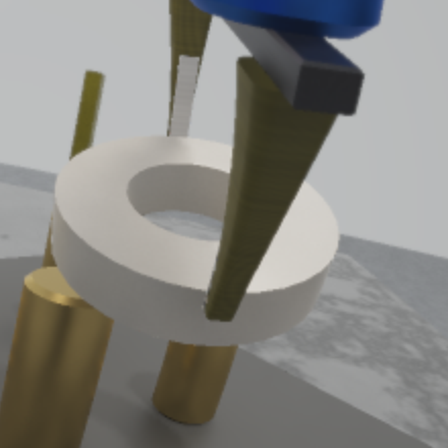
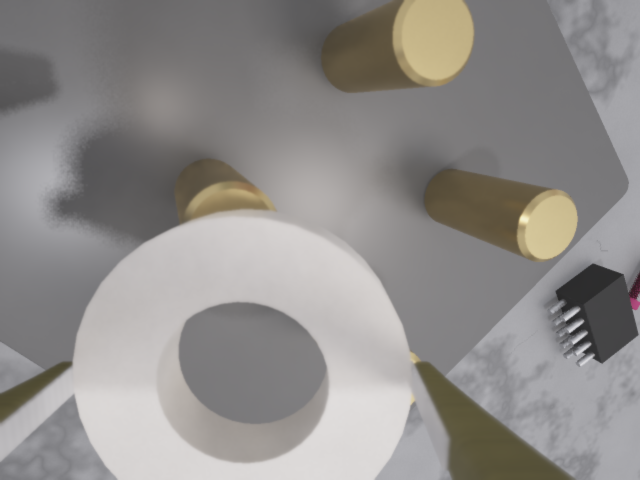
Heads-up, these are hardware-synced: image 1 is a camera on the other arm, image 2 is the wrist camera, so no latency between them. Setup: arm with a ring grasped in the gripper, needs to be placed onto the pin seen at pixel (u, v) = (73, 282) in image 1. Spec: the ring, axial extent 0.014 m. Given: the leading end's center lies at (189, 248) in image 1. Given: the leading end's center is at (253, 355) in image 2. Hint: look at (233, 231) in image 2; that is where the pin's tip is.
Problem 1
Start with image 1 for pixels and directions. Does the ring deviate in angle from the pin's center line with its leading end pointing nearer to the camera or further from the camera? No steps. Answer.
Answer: further
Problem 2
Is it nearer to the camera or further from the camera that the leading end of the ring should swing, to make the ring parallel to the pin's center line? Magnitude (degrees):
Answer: nearer, 19.8 degrees
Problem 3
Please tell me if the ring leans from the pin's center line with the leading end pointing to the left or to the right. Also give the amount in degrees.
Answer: right, 3.1 degrees
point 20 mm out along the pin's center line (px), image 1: (90, 201)
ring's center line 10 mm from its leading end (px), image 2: (246, 375)
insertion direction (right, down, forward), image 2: [-0.32, -0.26, 0.91]
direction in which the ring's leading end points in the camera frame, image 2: [0.00, -0.17, 0.99]
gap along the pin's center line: 13 mm
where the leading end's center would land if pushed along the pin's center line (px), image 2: (243, 330)
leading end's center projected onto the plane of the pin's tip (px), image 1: (176, 298)
